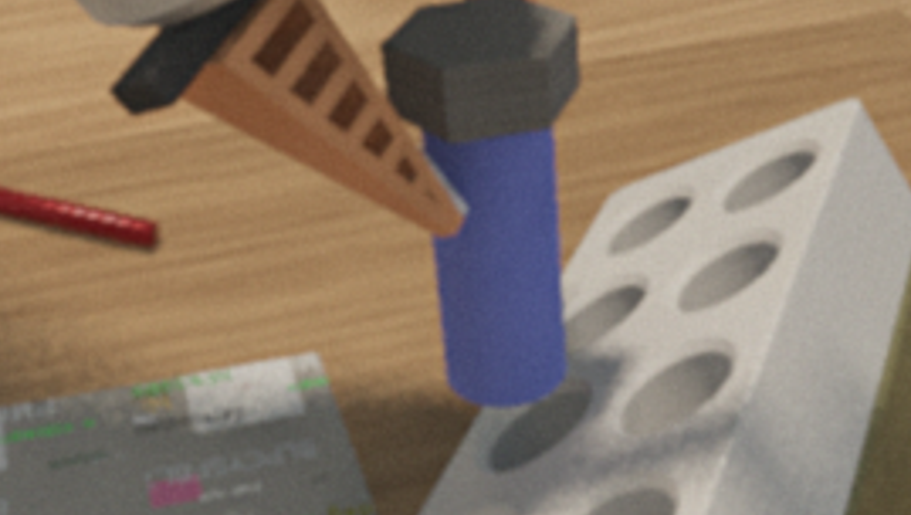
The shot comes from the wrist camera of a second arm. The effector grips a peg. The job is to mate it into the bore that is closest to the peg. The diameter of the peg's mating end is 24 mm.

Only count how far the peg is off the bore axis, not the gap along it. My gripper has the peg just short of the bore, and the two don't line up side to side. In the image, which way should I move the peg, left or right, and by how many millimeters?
Left, 1.5 mm

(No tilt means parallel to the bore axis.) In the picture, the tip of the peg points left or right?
left

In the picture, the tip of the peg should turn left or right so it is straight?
right

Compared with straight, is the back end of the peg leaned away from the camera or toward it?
Toward the camera

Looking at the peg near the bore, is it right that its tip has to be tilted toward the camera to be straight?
Yes

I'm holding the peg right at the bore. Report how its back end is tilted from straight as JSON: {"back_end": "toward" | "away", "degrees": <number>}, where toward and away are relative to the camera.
{"back_end": "toward", "degrees": 18}
